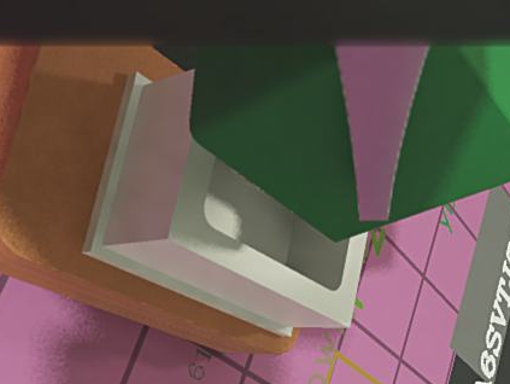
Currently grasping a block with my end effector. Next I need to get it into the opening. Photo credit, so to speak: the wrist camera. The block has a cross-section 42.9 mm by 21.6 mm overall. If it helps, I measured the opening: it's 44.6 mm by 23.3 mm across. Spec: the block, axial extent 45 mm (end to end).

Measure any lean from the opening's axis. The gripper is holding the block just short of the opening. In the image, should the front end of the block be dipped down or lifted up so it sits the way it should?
up

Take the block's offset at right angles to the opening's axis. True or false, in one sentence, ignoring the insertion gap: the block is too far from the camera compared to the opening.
False, it is not too far from the camera.

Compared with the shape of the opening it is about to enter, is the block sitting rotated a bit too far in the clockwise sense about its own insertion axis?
Yes

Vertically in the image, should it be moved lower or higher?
Lower

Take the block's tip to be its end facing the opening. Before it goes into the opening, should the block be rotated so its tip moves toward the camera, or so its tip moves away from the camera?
It should be rotated so its tip moves away from the camera.
